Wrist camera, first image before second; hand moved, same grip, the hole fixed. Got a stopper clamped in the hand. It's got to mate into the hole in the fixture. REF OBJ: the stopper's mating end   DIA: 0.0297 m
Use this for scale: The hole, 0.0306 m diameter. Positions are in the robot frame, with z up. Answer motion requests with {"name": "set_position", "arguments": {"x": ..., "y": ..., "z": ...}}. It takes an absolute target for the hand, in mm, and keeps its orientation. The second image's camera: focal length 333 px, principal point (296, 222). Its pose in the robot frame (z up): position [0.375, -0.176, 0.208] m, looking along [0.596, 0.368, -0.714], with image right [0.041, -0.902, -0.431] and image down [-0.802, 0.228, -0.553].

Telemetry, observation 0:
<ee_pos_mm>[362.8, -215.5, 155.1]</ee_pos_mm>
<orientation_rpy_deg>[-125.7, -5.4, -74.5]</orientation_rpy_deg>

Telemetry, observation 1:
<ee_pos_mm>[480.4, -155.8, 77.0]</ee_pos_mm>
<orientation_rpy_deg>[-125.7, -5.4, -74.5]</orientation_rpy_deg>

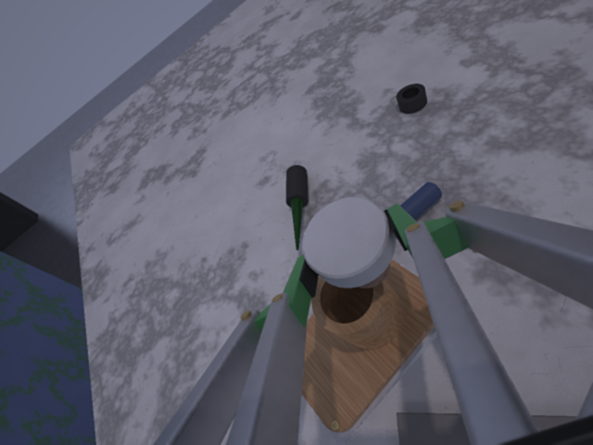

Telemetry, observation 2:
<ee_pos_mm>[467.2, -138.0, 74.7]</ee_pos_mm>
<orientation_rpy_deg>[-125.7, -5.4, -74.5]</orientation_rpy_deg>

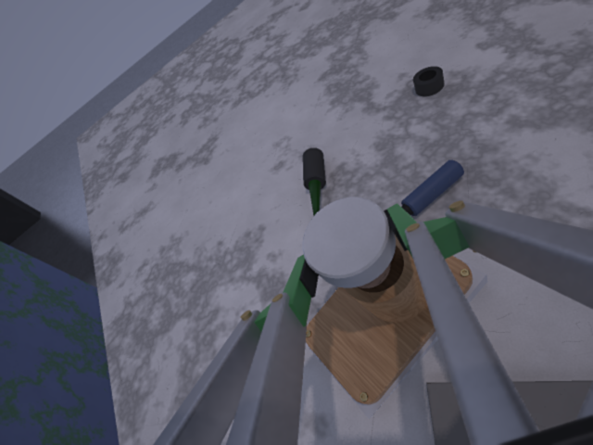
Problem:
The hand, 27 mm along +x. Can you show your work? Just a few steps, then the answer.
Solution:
Now at [467.2, -138.0, 74.7]
Move by [27.0, 0.0, 0.0]
x: 467.2 + 27.0 = 494.2
y: -138.0 + 0.0 = -138.0
z: 74.7 + 0.0 = 74.7
Answer: {"name": "set_position", "arguments": {"x": 494.2, "y": -138.0, "z": 74.7}}
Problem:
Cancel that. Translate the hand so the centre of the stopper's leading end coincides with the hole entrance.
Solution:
{"name": "set_position", "arguments": {"x": 468.3, "y": -141.7, "z": 73.0}}
